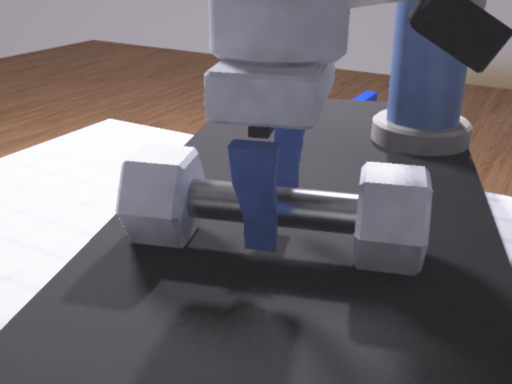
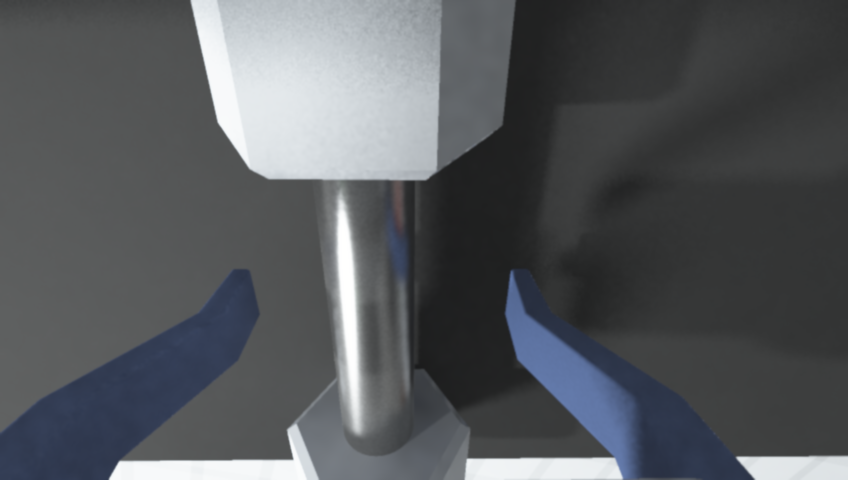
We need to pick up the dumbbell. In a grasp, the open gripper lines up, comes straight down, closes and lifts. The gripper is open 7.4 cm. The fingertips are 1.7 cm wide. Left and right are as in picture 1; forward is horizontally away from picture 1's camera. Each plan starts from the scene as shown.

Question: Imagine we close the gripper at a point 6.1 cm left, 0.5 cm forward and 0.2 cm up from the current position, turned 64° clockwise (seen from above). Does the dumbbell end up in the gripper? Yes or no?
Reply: No

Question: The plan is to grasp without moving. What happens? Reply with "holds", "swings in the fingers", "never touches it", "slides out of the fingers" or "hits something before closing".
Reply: holds

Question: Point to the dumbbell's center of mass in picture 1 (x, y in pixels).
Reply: [272, 205]

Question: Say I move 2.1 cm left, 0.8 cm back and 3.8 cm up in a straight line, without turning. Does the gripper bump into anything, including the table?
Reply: No

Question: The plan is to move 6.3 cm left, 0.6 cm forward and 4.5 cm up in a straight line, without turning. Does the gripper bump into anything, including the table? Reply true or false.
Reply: false
